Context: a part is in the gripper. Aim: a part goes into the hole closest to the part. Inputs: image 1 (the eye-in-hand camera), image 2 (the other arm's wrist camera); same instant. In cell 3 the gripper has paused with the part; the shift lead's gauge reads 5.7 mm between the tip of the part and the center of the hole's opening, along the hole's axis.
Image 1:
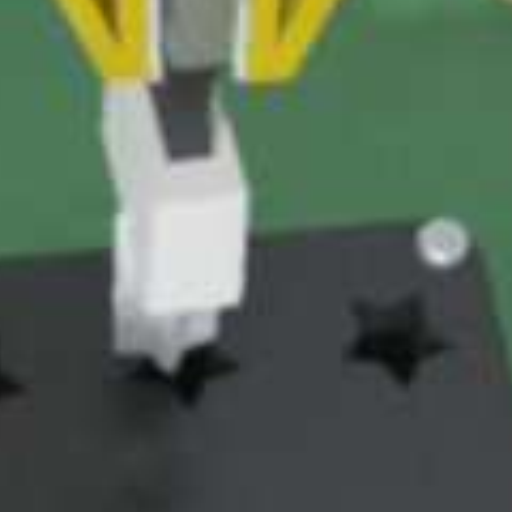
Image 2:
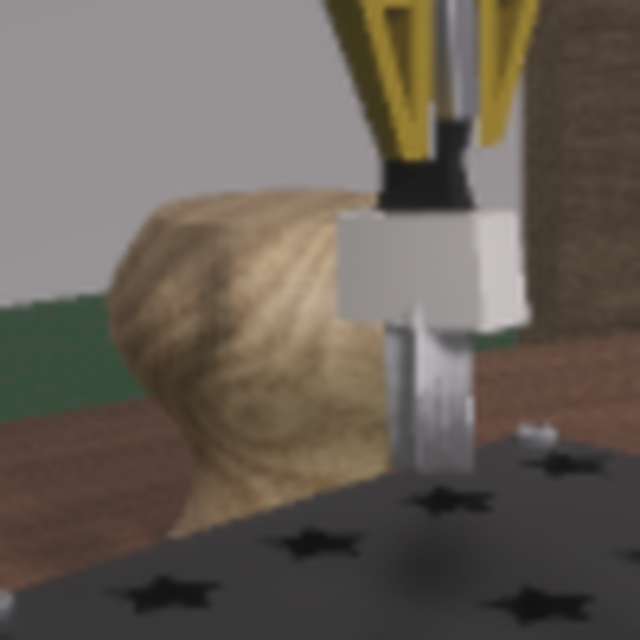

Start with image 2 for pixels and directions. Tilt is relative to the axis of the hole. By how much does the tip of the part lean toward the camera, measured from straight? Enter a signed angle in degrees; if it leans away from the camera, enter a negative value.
3°
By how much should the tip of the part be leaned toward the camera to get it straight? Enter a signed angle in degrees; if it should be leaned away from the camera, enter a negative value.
-3°
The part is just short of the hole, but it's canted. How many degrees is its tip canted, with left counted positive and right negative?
-3°
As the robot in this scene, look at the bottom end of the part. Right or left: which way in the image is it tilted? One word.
right
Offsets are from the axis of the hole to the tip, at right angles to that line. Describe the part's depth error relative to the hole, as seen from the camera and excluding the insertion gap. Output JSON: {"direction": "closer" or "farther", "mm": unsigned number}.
{"direction": "closer", "mm": 2}
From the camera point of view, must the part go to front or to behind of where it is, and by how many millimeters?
To behind, 2 mm
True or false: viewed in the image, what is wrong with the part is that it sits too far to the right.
False
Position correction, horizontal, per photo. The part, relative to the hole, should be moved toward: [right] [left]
Right
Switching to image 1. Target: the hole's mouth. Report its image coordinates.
(182, 358)
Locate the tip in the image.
(160, 332)
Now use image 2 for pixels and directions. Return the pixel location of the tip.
(436, 464)
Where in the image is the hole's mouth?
(451, 501)
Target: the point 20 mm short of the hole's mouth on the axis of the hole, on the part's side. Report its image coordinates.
(452, 356)
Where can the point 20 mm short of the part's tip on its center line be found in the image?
(430, 316)
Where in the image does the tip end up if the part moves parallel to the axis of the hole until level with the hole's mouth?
(436, 505)
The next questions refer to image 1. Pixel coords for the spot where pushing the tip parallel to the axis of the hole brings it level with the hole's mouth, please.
(158, 360)
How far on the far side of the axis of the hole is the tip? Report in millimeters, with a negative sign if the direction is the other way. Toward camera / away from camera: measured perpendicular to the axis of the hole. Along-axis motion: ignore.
-1
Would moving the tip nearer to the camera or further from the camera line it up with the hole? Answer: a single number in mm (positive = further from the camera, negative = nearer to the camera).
1
